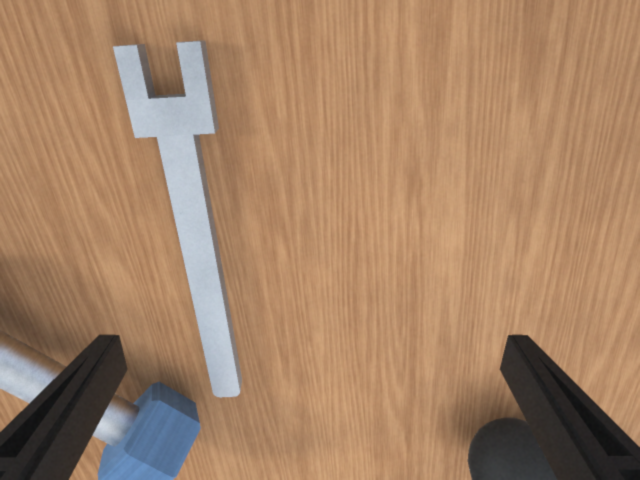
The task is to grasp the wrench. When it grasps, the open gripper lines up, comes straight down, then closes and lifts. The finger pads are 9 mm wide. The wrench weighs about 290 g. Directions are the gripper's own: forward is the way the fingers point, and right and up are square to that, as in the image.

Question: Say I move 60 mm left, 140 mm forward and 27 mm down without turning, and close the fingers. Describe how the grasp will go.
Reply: It's held firmly, and lifts cleanly.

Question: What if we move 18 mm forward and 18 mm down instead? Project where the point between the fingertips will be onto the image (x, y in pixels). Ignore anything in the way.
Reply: (314, 359)

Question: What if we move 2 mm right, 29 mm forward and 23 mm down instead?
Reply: (321, 346)
